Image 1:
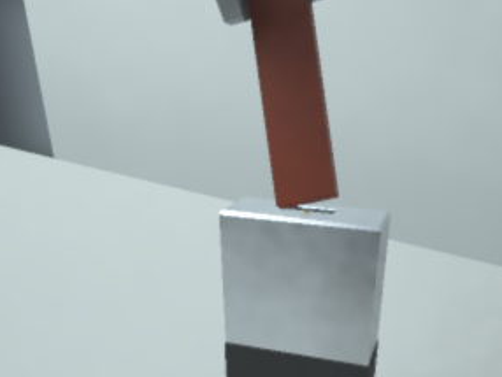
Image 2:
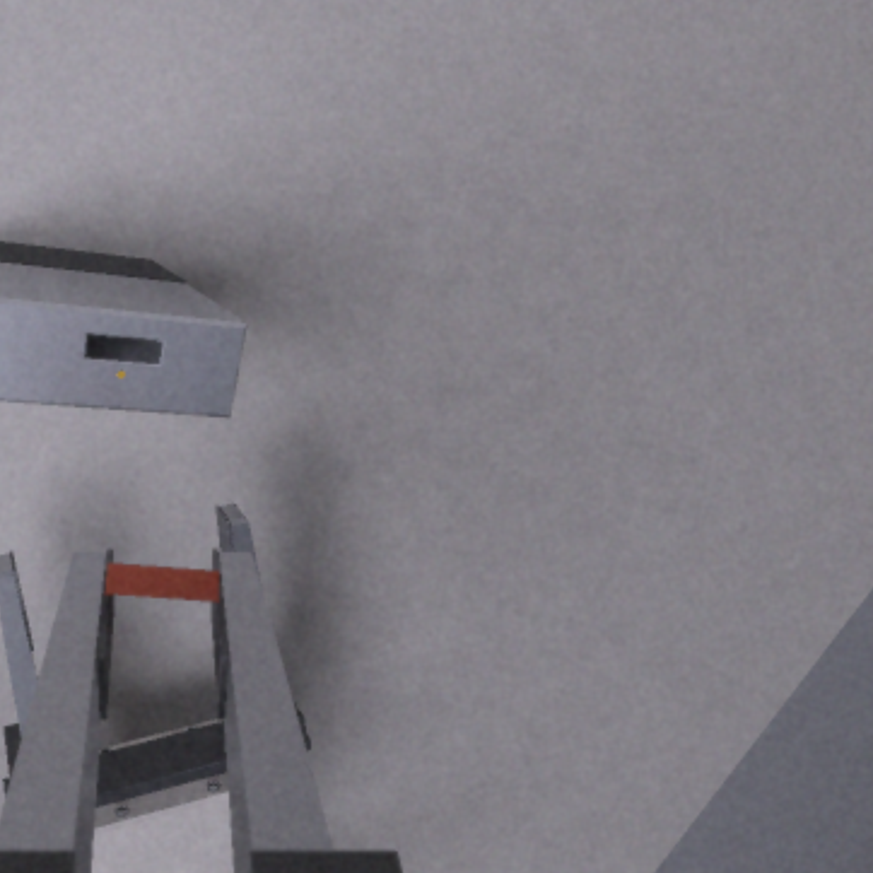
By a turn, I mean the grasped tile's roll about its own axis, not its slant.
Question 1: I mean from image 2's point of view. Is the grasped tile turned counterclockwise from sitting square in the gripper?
no
